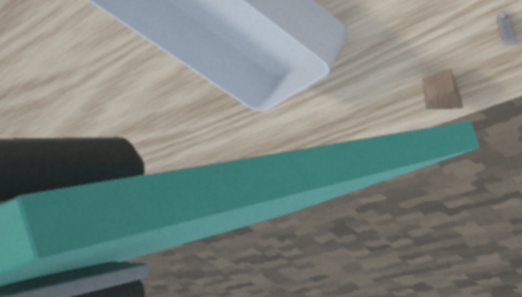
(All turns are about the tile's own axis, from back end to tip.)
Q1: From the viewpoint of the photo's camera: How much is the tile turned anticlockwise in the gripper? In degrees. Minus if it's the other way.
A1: 17.5
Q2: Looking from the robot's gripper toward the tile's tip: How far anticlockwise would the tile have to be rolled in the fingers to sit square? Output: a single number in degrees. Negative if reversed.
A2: -17.5
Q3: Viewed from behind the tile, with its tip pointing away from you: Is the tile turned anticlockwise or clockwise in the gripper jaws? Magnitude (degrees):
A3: 17.5° anticlockwise
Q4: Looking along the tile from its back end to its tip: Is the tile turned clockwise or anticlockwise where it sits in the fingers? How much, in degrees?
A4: 17.5° anticlockwise
